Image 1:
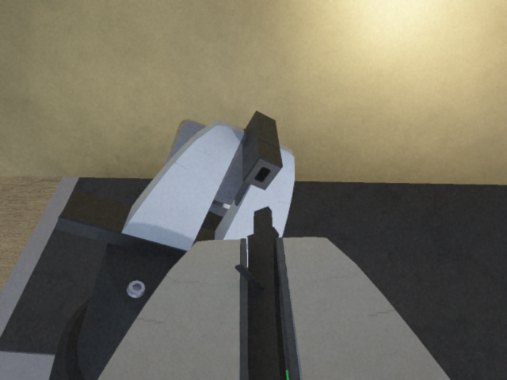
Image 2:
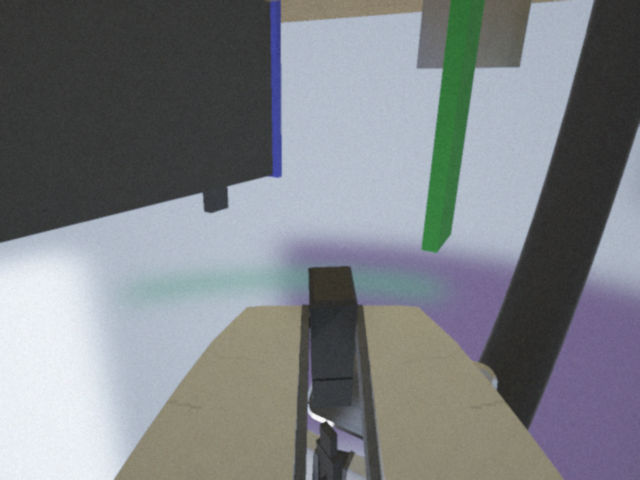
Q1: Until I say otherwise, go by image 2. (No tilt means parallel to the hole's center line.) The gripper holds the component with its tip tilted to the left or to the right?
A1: The tip is tilted to the left.
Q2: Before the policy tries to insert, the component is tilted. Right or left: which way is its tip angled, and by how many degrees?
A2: Left, 1.7 degrees
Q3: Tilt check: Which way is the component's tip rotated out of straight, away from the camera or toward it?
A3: The tip is rotated 1.9° away from the camera.
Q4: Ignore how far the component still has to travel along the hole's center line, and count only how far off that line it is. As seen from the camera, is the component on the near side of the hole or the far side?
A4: near
